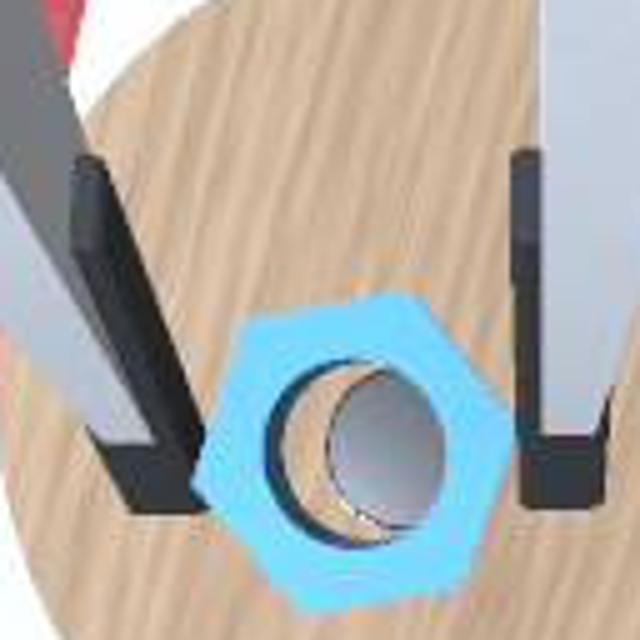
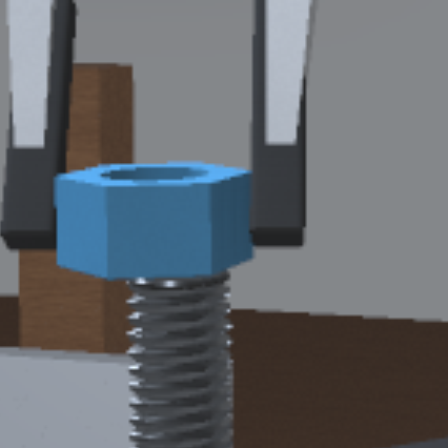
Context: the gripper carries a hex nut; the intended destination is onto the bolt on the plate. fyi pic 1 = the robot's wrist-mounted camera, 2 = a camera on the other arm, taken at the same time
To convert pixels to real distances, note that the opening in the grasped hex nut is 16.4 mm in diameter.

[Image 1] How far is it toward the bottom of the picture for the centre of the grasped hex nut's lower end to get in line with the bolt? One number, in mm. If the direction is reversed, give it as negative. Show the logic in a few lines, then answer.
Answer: Leading end at [368, 452], bolt at [404, 449]
Gap along the axis ≈ 1.6 mm
Pushed straight on, it lands at [369, 452]
Its miss has a component of 2.0 px toward the bottom of the picture
Scale that way ≈ 10.72 px/mm
Offset = 2.0 / 10.72 = 0.2 mm
Final answer: -0.2
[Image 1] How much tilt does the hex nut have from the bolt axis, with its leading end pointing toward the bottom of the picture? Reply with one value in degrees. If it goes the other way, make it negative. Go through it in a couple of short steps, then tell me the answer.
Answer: Leading end at [368, 452]
10 mm back along its center line: [358, 454]
If it were straight, that would be at [358, 454]
The difference has a component of 0.0 px toward the bottom of the picture
At about 11.47 px/mm, that's 0.0 / 11.47 = 0.0 mm
Its back end leans asin(0.0 / 10) = 0° that way
Final answer: 0
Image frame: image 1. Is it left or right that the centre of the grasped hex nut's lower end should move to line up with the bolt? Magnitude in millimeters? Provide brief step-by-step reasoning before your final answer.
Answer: Leading end at [368, 452], bolt at [404, 449]
Gap along the axis ≈ 1.6 mm
Pushed straight on, it lands at [369, 452]
Its miss has a component of 34.9 px left
Scale that way ≈ 10.3 px/mm
Offset = 34.9 / 10.3 = 3.4 mm
Final answer: 3.4 mm right
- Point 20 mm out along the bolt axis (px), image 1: [388, 454]
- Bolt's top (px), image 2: [178, 272]
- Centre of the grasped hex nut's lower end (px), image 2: [156, 263]
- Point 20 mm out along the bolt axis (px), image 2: [177, 141]
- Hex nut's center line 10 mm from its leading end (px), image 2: [155, 197]
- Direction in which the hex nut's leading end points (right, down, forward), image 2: [0.01, 1.00, 0.06]
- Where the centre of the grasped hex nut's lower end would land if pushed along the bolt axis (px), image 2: [156, 273]
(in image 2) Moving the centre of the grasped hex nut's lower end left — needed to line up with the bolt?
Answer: No
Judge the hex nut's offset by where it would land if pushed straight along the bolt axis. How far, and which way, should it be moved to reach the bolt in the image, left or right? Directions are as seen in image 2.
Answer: 3.4 mm right
